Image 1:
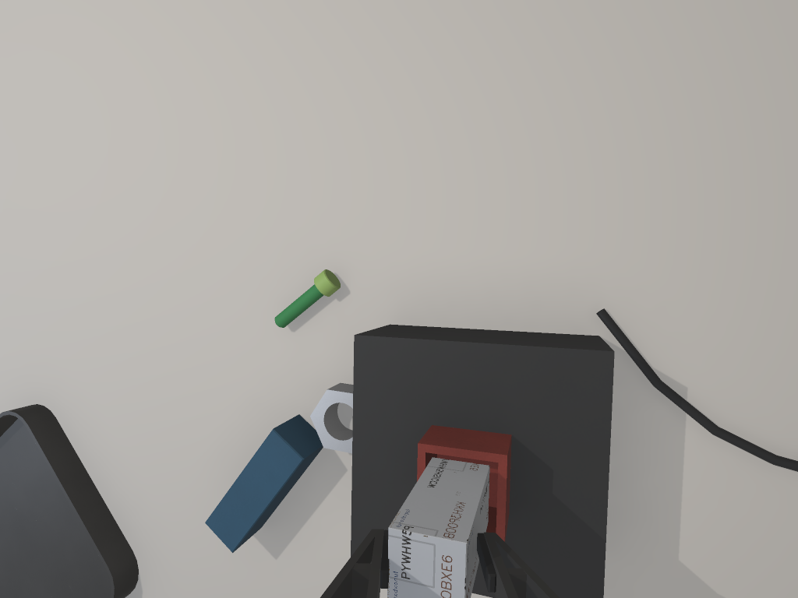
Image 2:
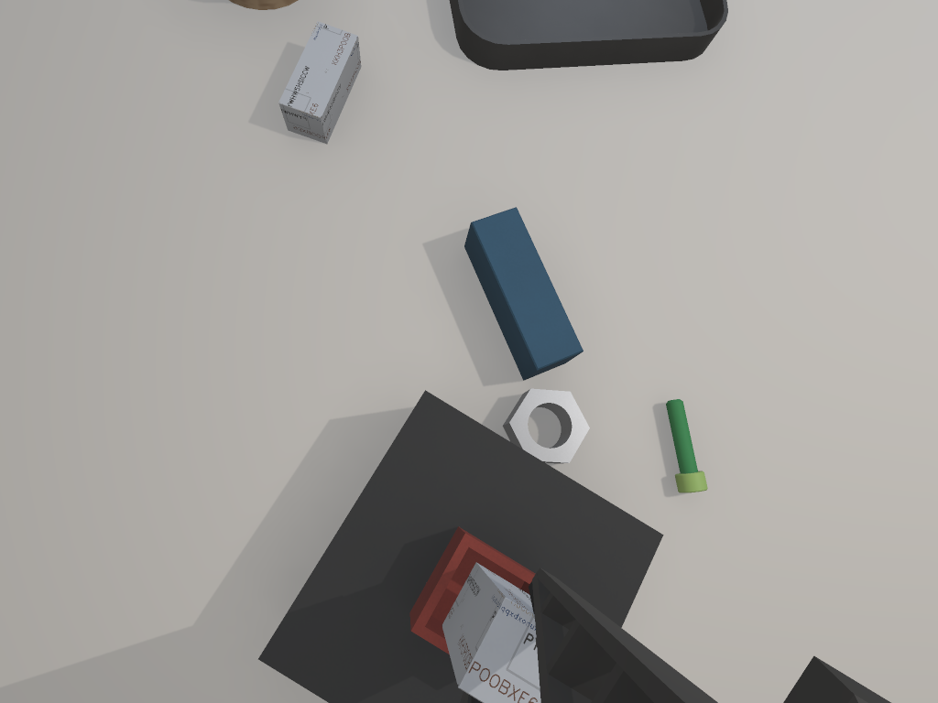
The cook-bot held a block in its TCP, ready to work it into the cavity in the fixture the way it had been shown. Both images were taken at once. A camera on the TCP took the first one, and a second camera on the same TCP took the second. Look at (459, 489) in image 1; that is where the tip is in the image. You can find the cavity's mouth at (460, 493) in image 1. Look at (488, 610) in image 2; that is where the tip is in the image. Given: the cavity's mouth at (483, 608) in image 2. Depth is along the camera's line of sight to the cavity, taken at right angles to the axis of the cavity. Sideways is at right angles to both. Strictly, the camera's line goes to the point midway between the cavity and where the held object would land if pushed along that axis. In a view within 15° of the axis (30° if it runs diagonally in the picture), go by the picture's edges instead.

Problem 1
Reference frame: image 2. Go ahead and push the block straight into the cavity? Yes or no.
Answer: Yes. It's lined up and straight, so guide it straight in.
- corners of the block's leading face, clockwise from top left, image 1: (432, 457), (489, 465), (488, 522), (431, 512)
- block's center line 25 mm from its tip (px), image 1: (445, 524)
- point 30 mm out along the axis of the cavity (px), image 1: (442, 536)
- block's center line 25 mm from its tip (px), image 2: (502, 633)
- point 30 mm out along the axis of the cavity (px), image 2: (500, 636)
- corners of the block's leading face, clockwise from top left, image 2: (476, 562), (532, 596), (500, 661), (441, 625)
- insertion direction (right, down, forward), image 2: [-0.12, 0.22, 0.97]
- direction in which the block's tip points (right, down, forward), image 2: [-0.12, 0.22, 0.97]
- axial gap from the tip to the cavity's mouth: 0 mm
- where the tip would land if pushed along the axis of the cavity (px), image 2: (487, 610)
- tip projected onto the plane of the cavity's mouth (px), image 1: (460, 489)

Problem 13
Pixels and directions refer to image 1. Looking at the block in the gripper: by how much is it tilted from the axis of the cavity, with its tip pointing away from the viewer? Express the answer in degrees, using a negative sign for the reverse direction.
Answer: -0.2
